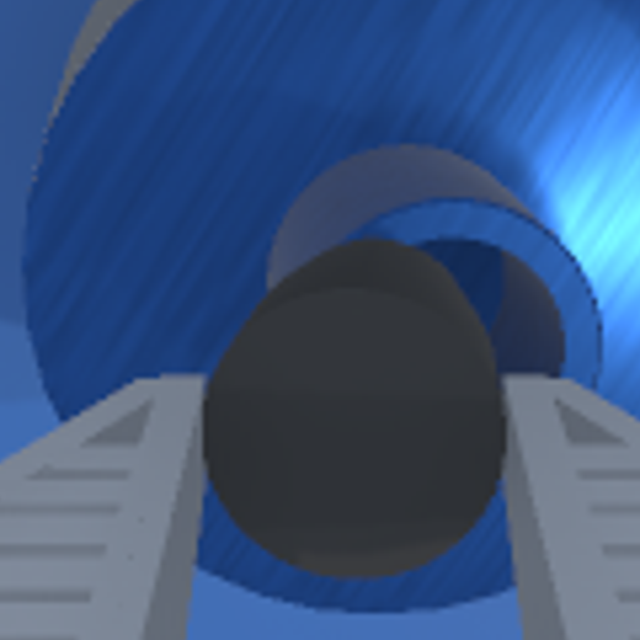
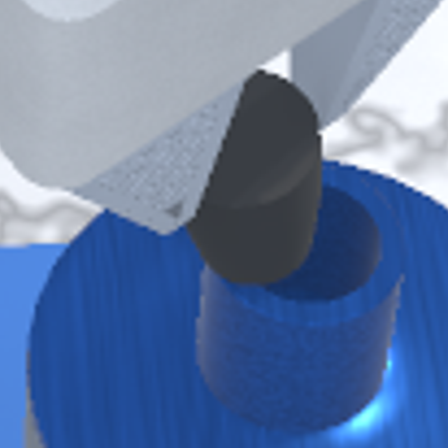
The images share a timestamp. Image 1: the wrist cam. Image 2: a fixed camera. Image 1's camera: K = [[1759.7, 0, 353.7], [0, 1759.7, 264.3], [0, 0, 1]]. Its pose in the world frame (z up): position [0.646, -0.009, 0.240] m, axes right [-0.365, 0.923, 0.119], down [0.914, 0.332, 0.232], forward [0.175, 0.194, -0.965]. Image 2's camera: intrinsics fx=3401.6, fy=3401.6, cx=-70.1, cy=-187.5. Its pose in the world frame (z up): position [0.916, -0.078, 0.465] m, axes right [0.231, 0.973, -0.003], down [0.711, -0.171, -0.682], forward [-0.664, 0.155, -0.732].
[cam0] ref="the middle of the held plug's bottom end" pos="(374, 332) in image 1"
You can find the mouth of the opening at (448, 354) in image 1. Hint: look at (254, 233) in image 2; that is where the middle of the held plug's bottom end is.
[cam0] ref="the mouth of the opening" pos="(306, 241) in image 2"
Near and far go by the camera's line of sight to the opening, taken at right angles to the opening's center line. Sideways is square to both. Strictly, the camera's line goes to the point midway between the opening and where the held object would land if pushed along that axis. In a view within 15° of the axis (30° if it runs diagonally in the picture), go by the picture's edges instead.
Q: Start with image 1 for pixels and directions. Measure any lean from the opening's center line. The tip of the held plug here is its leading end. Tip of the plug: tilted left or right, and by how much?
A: Right by 10°
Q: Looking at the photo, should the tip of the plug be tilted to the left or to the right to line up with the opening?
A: To the left.
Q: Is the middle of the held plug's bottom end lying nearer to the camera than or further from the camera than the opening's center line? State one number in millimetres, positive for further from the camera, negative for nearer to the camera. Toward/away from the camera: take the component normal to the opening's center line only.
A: -6
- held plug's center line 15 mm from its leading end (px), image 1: (362, 392)
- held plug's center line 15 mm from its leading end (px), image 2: (245, 174)
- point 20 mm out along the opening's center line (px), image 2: (319, 146)
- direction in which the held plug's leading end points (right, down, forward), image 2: [0.15, 0.59, 0.80]
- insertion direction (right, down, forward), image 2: [0.00, 0.68, 0.73]
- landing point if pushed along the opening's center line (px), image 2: (252, 249)
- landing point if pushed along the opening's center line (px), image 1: (368, 320)
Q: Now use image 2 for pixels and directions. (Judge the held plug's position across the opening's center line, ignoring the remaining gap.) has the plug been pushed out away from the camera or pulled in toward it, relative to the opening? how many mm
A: pulled in toward the camera, 2 mm
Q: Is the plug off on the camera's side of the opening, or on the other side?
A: the camera's side
